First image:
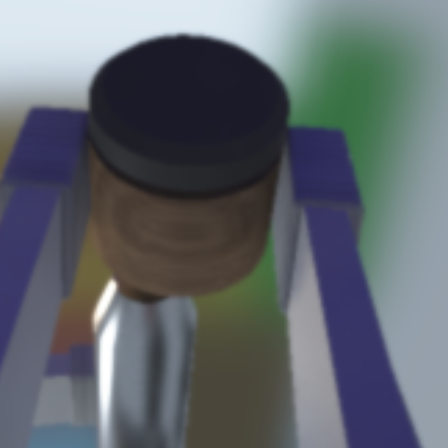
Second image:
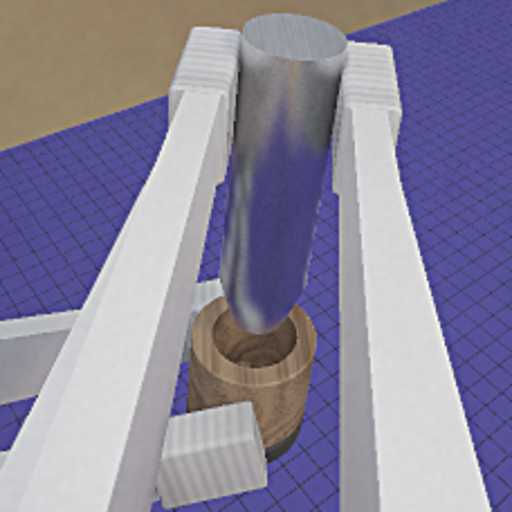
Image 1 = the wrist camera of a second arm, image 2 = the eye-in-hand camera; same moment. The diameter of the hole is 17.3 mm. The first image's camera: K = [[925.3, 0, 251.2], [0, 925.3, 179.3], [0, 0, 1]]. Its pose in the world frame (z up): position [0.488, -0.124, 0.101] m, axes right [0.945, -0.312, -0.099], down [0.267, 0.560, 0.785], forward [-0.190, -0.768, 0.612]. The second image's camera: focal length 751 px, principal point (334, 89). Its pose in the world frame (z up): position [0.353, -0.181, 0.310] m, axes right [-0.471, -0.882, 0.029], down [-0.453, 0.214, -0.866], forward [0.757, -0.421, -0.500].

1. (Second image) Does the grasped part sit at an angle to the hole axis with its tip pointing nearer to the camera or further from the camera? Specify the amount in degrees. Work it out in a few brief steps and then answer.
If it were straight, the grasped part would be seen about 44° from end-on
It's seen about 44° from end-on
Its rear end leans 44 - 44 = 0°
Answer: 0 deg
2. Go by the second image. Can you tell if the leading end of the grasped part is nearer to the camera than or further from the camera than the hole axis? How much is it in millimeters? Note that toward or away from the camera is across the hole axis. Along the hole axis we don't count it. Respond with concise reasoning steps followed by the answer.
The second image: tip at (258, 313), hole at (254, 333)
The first image: tip at (147, 276), hole at (181, 229)
Let g be the gap along the axis, d the offset away from the second image's camera, and s the offset to the right in the second image
s ≈ 0.1 mm
In the second image it looks 3.7 mm out along the axis: 0.68 g + 0.74 d = 3.7
In the first image it looks -4.6 mm across the axis (right is positive): 0.99 d - 0.16 s = -4.6
Solving: g = 10.5 mm, d = -4.6 mm
Answer: nearer, 4.6 mm
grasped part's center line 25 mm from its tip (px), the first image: (143, 369)
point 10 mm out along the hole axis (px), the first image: (177, 273)
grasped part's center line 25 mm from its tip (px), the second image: (271, 210)
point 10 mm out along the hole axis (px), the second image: (259, 297)
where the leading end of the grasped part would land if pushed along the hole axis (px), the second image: (253, 351)
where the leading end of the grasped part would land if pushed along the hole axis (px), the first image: (148, 230)
